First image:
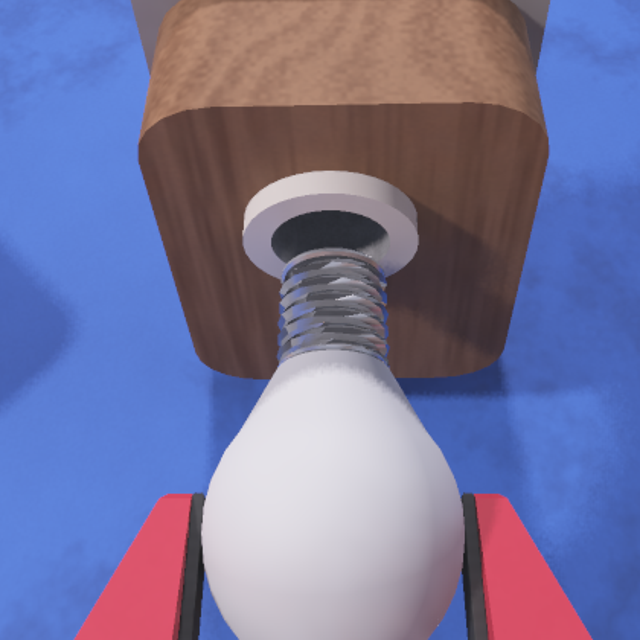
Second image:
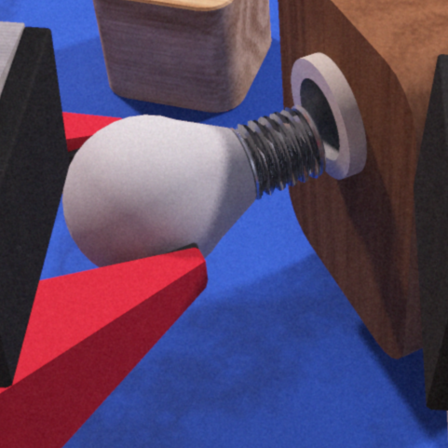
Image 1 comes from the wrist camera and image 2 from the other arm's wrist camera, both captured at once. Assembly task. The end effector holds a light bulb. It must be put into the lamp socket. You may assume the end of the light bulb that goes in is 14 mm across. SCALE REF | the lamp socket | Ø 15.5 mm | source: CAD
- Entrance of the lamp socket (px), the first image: x=330, y=243
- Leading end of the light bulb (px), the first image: x=333, y=273
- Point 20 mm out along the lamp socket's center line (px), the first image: x=330, y=394
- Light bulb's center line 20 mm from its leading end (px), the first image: x=333, y=425
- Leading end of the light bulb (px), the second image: x=310, y=139
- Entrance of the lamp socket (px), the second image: x=319, y=119
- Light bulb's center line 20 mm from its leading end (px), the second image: x=207, y=176
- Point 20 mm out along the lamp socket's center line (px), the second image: x=216, y=156
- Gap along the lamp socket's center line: 2.1 mm
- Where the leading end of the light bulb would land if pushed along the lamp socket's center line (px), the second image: x=320, y=135
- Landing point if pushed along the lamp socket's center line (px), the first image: x=333, y=259

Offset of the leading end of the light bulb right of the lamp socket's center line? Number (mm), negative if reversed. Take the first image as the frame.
0.3

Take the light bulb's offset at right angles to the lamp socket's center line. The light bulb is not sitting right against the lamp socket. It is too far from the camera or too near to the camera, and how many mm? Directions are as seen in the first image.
Too far from the camera, by 3.8 mm.

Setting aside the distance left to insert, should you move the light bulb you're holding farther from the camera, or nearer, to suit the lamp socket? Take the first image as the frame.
Nearer

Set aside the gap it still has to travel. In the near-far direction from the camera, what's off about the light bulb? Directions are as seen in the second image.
It's too far from the camera.
